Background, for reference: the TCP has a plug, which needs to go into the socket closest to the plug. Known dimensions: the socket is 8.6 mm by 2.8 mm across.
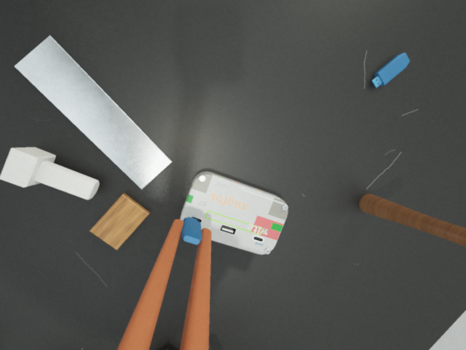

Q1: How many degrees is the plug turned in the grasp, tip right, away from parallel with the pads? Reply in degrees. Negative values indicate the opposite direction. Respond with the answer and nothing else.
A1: 0
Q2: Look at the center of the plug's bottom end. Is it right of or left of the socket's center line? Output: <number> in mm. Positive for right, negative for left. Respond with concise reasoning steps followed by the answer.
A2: Tip at (192, 219), socket at (196, 219)
Gap along the axis ≈ 1.6 mm
Pushed straight in, it lands at (192, 218)
Its miss has a component of 4.3 px left
Scale that way ≈ 1.29 px/mm
Offset = 4.3 / 1.29 = 3.3 mm
Answer: -3.3
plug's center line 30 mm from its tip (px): (191, 234)
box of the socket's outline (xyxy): [191, 216, 201, 222]
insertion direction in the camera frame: [-0.16, -0.14, 0.98]
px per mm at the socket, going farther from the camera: 1.2
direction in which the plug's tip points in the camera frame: [-0.17, -0.15, 0.98]
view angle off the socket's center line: 19°
